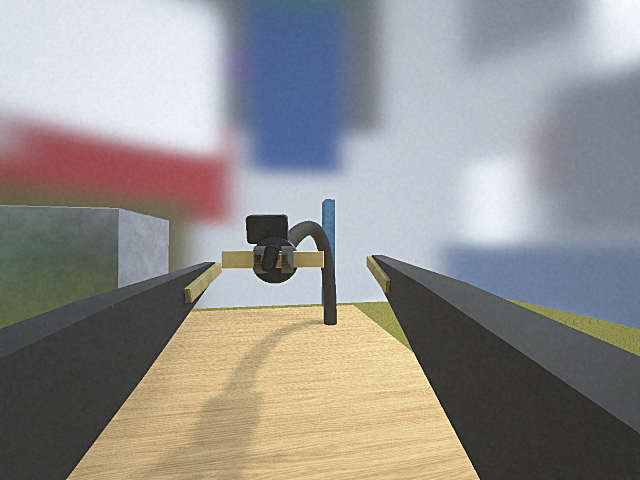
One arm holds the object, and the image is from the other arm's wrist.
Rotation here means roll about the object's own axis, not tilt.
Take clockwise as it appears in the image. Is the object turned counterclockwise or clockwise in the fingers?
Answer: Clockwise
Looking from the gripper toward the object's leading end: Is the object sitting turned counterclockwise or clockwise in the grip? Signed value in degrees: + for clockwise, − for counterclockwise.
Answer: -12
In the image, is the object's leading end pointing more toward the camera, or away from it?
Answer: Toward
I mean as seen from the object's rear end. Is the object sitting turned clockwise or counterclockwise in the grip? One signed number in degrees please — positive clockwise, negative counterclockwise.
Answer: -12
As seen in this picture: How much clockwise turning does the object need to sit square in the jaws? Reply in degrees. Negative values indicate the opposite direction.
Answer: -12
